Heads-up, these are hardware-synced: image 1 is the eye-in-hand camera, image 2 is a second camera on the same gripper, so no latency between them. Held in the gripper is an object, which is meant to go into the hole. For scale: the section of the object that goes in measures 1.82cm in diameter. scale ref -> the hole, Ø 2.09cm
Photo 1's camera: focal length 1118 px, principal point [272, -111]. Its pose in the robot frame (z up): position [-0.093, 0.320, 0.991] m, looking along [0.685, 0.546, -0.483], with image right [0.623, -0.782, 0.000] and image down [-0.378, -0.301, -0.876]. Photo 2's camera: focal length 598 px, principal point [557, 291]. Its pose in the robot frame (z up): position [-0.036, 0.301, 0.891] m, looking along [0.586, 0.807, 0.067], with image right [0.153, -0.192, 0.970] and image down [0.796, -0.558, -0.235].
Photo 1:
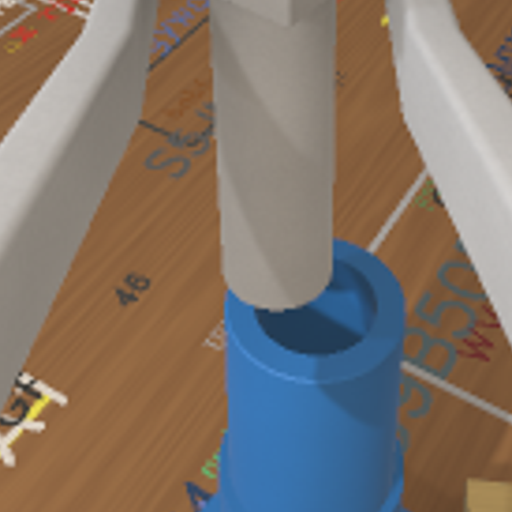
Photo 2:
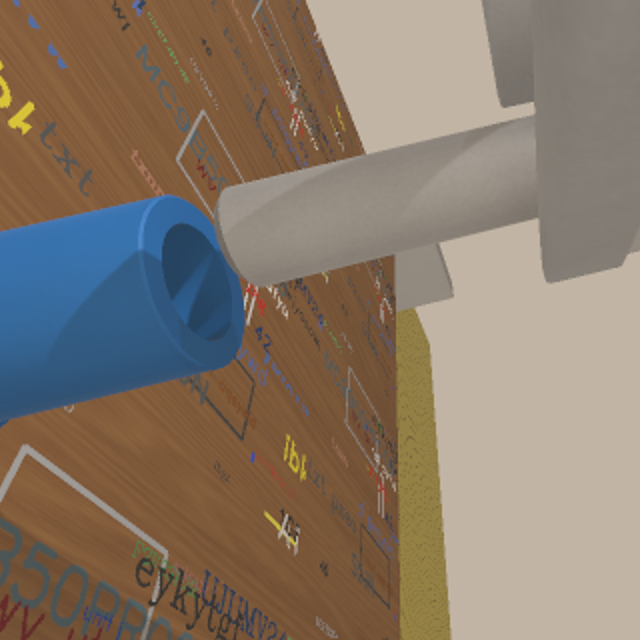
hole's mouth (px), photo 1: [315, 303]
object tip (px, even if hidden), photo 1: [277, 273]
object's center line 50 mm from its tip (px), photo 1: [272, 25]
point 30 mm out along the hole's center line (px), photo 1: [318, 167]
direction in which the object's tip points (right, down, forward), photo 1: [0.02, 0.88, 0.48]
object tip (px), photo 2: [236, 240]
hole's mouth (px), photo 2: [200, 282]
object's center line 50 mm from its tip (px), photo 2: [511, 173]
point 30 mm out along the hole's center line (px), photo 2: [372, 242]
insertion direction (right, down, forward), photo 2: [-0.97, 0.24, -0.07]
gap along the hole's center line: 7 mm
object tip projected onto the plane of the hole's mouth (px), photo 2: [198, 249]
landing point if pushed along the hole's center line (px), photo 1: [277, 301]
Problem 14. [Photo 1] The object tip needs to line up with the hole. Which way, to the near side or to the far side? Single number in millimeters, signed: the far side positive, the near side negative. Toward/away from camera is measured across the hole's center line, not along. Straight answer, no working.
0
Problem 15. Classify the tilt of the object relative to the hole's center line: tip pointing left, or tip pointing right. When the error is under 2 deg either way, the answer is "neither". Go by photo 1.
neither
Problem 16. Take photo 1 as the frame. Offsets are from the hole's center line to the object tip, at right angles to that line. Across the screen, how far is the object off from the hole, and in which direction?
6 mm to the left
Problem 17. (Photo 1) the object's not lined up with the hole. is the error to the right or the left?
to the left
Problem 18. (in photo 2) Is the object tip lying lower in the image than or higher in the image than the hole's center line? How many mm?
higher, 6 mm
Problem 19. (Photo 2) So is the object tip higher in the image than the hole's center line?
yes
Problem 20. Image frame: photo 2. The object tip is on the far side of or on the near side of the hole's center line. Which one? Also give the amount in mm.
far side, 3 mm
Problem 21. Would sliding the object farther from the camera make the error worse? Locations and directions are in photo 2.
Yes
